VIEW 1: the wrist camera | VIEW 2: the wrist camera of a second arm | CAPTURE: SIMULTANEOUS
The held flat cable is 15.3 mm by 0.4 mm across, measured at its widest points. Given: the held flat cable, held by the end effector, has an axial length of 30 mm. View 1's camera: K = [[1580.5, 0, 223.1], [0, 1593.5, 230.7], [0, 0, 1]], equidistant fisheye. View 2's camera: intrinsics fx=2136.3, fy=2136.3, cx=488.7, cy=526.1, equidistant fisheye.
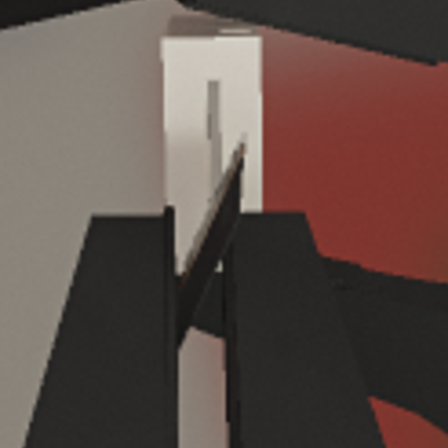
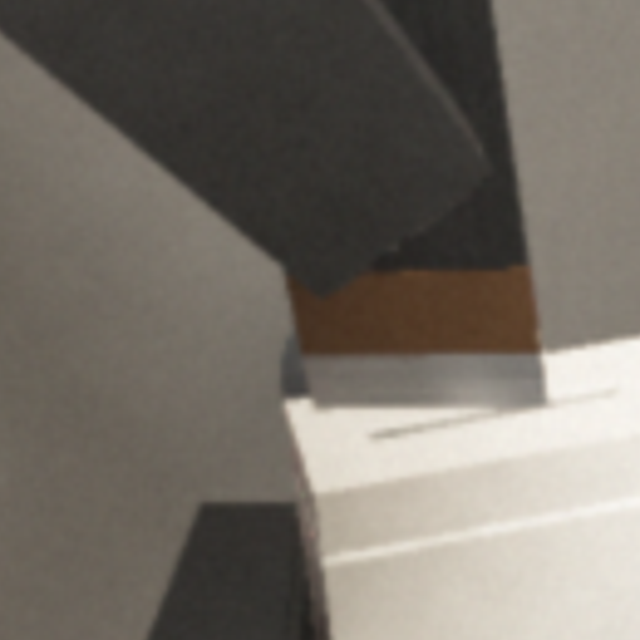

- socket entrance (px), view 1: [213, 156]
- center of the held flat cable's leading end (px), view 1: [215, 197]
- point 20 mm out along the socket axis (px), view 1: [212, 195]
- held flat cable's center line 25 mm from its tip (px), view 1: [205, 276]
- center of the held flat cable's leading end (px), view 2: [430, 407]
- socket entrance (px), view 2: [494, 410]
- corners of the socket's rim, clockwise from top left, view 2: [369, 428], [612, 384], [617, 393], [372, 438]
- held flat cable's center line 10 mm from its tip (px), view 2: [405, 270]
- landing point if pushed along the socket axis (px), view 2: [431, 423]
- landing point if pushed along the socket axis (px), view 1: [215, 194]
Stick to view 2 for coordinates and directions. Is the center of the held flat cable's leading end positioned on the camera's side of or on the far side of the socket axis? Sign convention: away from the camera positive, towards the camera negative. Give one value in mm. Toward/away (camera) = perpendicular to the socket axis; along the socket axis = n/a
-0.9
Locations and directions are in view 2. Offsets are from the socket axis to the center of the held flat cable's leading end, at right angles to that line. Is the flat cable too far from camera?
No
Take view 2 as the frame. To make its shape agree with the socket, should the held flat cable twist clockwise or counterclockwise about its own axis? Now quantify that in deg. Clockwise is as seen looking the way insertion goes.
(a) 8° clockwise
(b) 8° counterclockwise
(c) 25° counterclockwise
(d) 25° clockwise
c
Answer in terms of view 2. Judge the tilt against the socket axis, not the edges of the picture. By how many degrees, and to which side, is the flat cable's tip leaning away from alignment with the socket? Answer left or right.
5 degrees, right
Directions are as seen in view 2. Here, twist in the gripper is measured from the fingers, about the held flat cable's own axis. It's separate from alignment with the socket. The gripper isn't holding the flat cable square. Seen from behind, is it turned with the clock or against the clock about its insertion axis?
It's turned with the clock.
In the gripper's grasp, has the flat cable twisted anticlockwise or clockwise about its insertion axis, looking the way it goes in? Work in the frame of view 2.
Clockwise
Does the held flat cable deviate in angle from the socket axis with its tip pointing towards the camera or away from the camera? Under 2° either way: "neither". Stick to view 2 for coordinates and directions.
neither
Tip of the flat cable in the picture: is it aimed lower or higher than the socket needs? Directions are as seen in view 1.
higher
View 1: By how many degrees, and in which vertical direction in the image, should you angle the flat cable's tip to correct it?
5° down
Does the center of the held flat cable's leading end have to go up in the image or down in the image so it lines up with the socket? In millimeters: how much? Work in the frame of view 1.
up, 4.1 mm
